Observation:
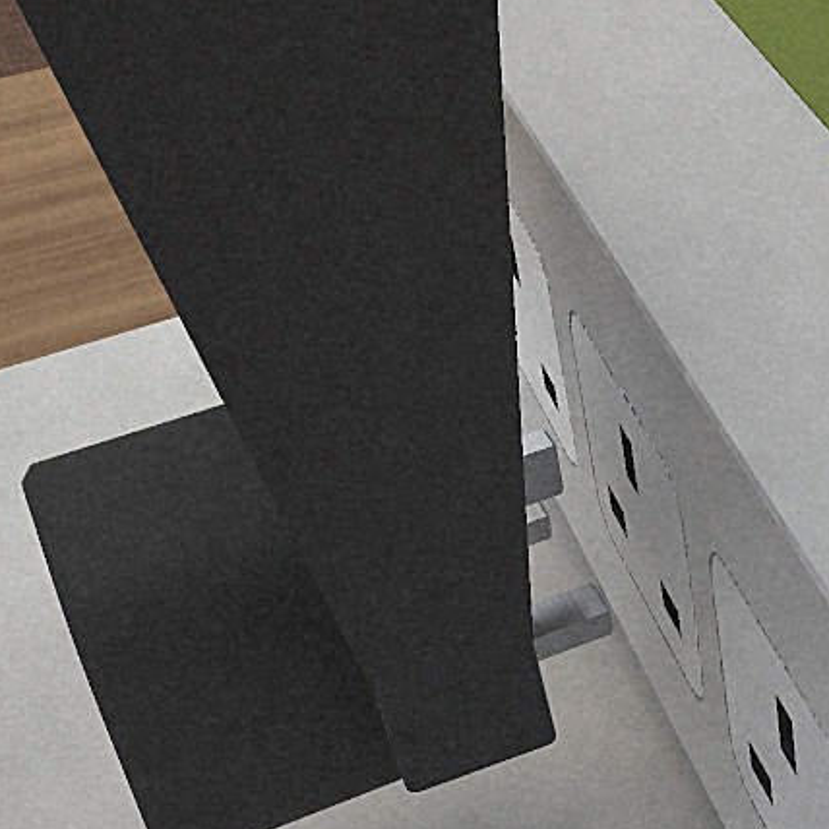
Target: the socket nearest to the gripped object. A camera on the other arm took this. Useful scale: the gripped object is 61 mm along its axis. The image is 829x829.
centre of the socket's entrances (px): (635, 504)
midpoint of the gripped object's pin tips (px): (563, 504)
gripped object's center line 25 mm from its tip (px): (379, 569)
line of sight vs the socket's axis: 80 deg
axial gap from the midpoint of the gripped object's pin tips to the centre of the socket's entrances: 9 mm
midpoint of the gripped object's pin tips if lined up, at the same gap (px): (573, 523)
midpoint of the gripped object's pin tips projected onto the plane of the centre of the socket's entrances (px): (625, 486)
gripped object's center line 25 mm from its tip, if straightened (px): (375, 561)
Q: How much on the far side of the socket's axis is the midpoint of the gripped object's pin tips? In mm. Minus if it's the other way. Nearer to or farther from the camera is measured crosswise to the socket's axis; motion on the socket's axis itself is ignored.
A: 3
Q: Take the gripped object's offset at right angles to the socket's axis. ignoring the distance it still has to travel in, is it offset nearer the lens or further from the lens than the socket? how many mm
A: further from the lens, 3 mm
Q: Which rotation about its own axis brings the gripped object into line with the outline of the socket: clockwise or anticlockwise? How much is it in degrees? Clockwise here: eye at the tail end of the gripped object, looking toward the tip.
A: 0 deg
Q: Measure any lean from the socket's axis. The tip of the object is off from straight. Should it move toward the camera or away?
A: toward
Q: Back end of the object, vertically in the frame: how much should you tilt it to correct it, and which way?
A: 3°, up
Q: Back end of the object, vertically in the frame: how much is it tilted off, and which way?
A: 3°, down
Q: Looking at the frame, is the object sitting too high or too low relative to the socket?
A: Too high
